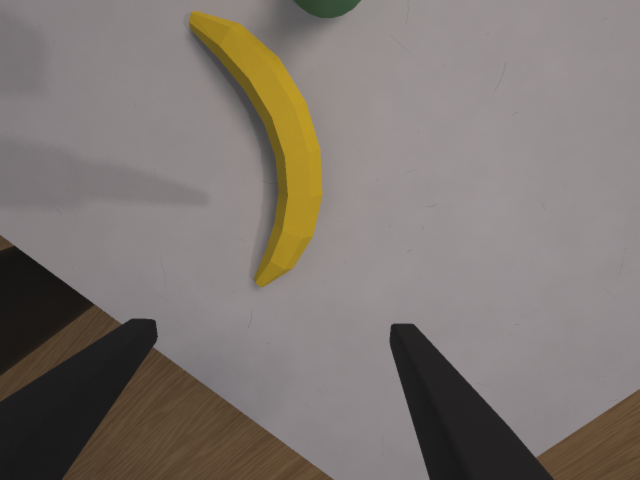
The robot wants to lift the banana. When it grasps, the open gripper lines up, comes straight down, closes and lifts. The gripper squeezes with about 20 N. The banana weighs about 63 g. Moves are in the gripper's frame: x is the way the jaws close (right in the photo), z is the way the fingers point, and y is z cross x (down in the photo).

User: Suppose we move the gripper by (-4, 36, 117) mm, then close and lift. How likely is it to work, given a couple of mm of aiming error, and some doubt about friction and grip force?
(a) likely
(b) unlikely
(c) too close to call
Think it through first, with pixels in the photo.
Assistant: Open fingertips: (237, 280) and (343, 282)
Their height above the table: 13 mm
Way in: clear.
The fingers overlap it by 1 mm from their tips.
They meet a corner or a slope.
That's too steep for friction to hold.
Answer: b

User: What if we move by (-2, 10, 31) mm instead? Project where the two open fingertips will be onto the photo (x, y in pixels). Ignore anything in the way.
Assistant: (189, 308) and (366, 311)

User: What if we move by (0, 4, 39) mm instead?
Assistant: (200, 286) and (370, 290)

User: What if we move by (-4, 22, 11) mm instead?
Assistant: (165, 366) and (365, 369)
